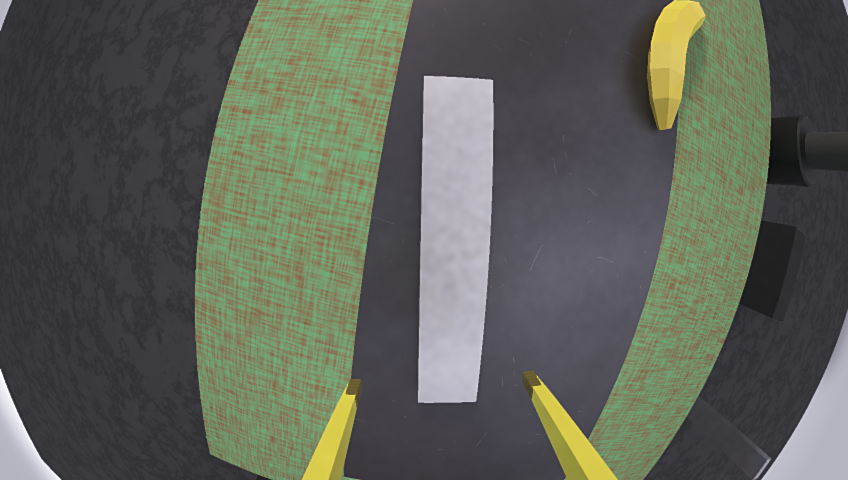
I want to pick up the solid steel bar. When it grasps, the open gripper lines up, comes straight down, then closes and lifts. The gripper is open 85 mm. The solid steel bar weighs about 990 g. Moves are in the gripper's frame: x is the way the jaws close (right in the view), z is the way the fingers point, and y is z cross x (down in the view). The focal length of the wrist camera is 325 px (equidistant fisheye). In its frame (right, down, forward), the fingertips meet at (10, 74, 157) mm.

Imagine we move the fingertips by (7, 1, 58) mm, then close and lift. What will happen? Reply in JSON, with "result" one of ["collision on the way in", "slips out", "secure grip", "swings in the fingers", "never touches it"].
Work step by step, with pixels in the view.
Open fingertips: (385, 338) and (507, 332)
Their height above the table: 3 mm
Way in: clear.
The fingers overlap it by 11 mm from their tips.
Width at the pads: 41 mm
Once gripped, the pads press on it head-on.
Weight: about 990 g
Center of mass: (453, 253), 59 mm horizontally from the middle of where it's gripped
That's more twist than the pads can resist.
Answer: {"result": "swings in the fingers"}
